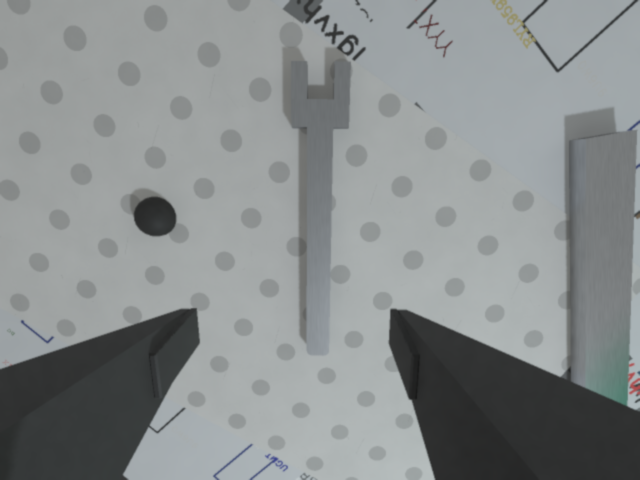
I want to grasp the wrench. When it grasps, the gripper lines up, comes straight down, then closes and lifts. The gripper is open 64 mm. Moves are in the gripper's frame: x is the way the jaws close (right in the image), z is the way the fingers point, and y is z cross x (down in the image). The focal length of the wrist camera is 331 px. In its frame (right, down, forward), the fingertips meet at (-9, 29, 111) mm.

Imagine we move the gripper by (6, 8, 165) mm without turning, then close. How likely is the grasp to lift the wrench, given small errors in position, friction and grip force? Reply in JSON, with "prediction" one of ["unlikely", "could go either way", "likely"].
{"prediction": "could go either way"}
